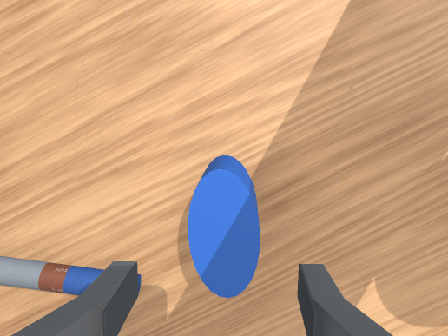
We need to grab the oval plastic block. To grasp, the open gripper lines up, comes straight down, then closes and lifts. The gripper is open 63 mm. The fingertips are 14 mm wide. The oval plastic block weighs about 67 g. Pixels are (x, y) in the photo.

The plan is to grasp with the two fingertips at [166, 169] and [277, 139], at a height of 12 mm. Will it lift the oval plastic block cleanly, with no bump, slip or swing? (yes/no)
no
